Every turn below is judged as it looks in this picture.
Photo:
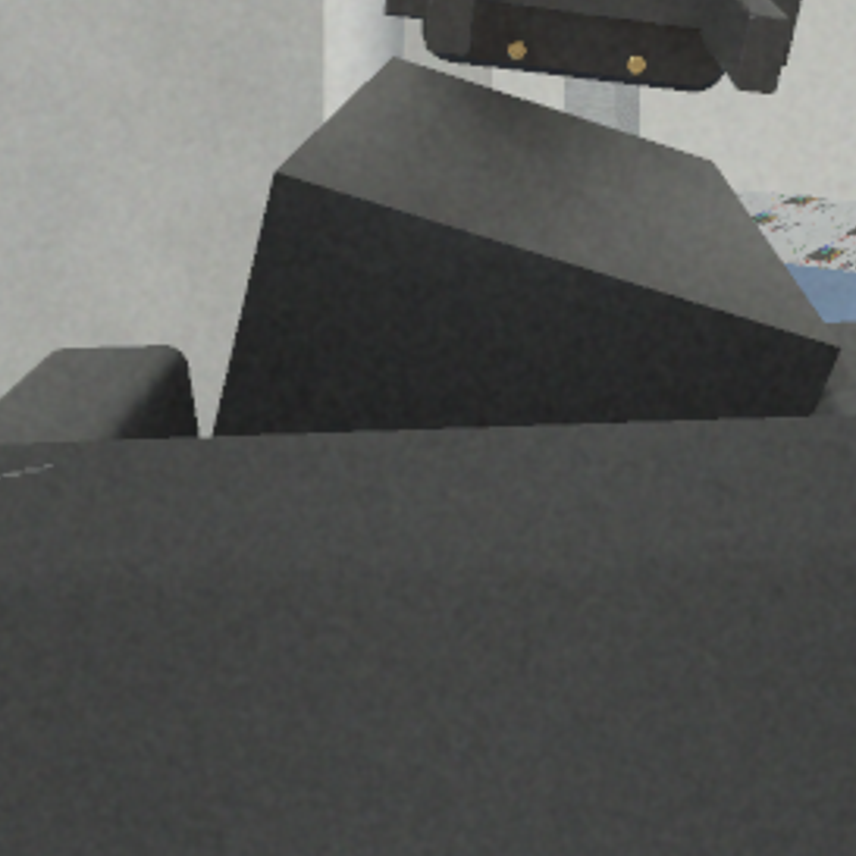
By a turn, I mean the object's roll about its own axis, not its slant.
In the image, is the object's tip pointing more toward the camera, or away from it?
Away

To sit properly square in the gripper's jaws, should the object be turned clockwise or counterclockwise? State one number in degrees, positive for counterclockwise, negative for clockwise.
20

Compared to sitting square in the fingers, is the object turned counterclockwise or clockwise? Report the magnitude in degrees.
20 deg clockwise
